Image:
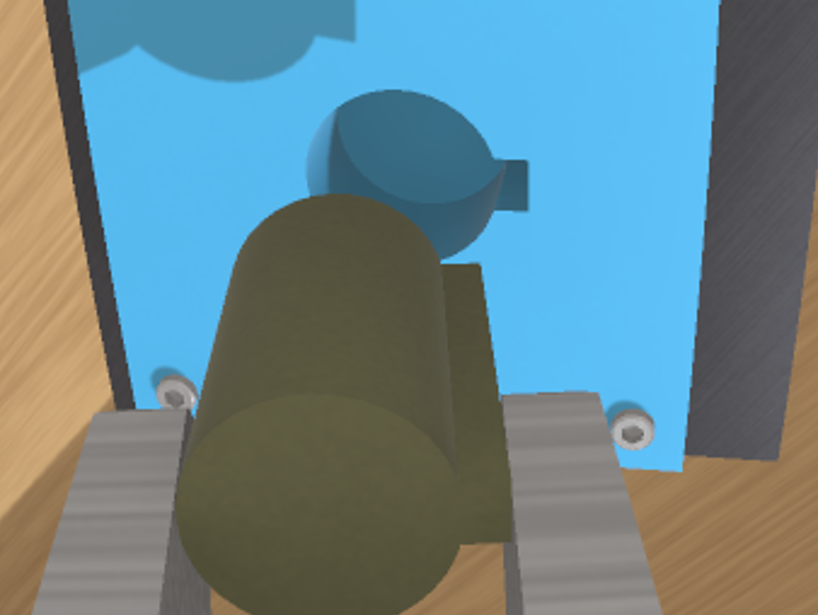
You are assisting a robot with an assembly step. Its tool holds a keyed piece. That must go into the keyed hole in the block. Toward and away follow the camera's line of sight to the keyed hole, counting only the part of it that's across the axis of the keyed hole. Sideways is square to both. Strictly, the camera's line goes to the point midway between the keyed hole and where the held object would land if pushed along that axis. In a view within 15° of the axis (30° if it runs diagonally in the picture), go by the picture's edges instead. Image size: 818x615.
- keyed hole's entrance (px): (400, 180)
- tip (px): (338, 294)
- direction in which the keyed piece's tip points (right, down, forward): [-0.02, -0.46, 0.89]
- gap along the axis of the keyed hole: 20.2 mm
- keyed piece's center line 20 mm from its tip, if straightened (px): (273, 442)
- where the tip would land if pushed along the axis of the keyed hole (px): (386, 185)
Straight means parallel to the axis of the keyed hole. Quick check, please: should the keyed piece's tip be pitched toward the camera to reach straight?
Yes
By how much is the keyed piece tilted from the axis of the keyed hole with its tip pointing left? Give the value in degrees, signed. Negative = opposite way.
8.1
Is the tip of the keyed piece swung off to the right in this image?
No.
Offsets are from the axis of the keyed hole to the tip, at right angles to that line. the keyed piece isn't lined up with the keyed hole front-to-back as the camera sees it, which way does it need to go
forward, toward the camera
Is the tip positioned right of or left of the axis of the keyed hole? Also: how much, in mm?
left, 1.0 mm
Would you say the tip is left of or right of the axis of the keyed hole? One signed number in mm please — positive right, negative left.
-1.0
